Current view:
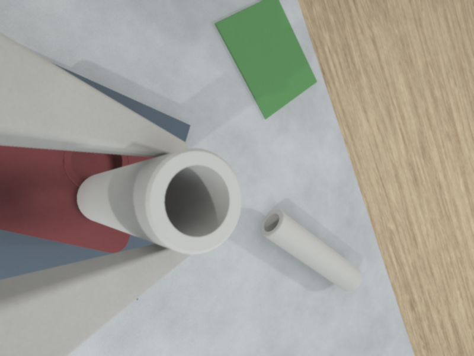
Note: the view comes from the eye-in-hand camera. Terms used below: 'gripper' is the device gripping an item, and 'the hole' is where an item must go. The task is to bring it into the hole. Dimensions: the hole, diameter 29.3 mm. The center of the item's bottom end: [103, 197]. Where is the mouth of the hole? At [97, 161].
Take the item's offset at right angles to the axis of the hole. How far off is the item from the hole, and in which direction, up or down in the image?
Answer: 22 mm down
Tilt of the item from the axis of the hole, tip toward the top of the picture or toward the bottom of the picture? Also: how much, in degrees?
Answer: 0°
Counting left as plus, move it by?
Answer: 3 mm
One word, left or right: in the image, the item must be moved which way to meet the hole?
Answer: left
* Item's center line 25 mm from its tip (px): [113, 198]
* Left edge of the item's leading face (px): [76, 197]
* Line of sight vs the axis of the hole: 11°
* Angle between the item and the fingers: 59°
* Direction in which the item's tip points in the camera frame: [-0.53, 0.04, 0.85]
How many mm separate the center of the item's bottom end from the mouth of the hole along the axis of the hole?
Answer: Unclear from nearly end-on: about 0 to 24 mm. A look from the side would settle it.
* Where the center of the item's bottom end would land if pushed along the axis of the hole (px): [101, 197]
